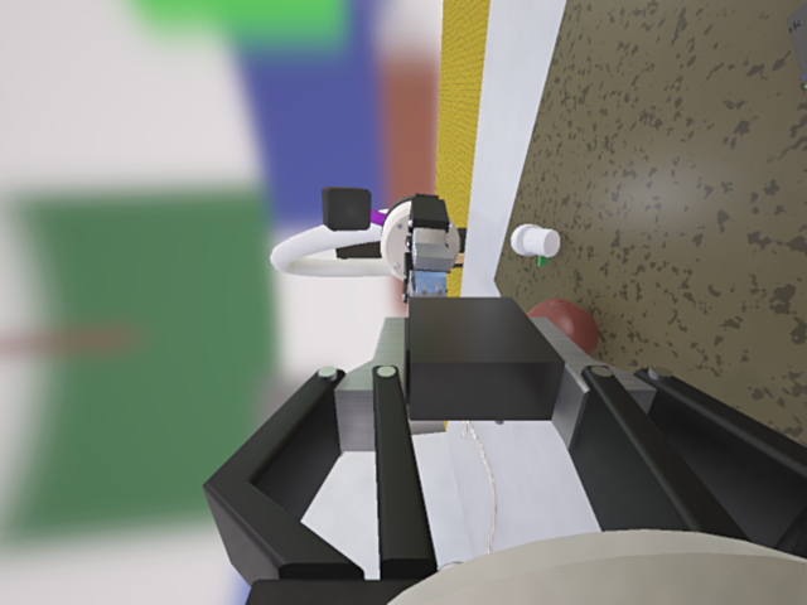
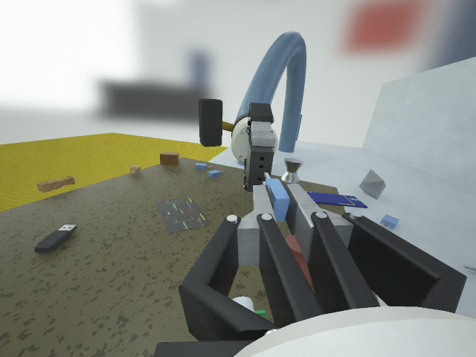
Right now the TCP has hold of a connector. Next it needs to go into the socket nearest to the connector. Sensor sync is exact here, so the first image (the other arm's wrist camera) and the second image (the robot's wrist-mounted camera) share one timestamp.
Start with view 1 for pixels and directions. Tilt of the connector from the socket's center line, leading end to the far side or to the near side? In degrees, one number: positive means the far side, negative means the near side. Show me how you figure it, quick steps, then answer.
Leading end at (432, 292)
30 mm back along its center line: (430, 279)
If it were straight, that would be at (428, 274)
The difference has a component of 5.1 px to the far side
At about 1.58 px/mm, that's 5.1 / 1.58 = 3.2 mm
Its rear end leans asin(3.2 / 30) = 6° that way, so its leading end points to the near side
=> -6

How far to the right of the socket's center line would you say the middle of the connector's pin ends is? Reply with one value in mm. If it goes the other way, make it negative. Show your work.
Leading end at (432, 292), socket at (433, 320)
Gap along the axis ≈ 29.6 mm
Pushed straight in, it lands at (438, 318)
Its miss has a component of 4.6 px right
Scale that way ≈ 2.37 px/mm
Offset = 4.6 / 2.37 = 1.9 mm
=> 1.9

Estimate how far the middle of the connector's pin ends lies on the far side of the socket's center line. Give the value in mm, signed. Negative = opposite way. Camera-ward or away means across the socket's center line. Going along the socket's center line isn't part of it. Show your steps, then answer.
View 1: leading end at (432, 292), socket at (433, 320)
View 2: leading end at (264, 178), socket at (261, 163)
Let g be the gap along the axis, d the offset away from view 1's camera, and s the offset to the right in view 1
s ≈ 1.9 mm
In view 1 it looks 13.9 mm out along the axis: 0.46 g - 0.89 d + 0.01 s = 13.9
In view 2 it looks 12.1 mm out along the axis: 0.37 g + 0.55 d + 0.75 s = 12.1
Solving: g = 29.4 mm, d = -0.4 mm
=> -0.4

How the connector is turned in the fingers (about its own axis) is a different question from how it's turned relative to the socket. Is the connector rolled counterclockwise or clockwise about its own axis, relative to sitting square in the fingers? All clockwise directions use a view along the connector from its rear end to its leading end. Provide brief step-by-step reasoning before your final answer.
Across its leading end, its midline runs from (422, 293) to (442, 292)
Square in the fingers, that would run from (422, 291) to (442, 293)
So it's rolled about 8° clockwise
=> Clockwise

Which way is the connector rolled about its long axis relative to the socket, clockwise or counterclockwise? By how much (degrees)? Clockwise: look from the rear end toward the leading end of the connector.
3° clockwise

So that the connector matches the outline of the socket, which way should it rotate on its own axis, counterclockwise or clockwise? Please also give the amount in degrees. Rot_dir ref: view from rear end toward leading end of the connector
3° counterclockwise
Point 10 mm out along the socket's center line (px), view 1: (431, 310)
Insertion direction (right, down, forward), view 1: [0.00, 0.40, -0.92]
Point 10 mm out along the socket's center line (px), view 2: (263, 167)
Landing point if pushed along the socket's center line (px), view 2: (260, 164)

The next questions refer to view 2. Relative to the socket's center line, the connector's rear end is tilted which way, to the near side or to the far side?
Far side
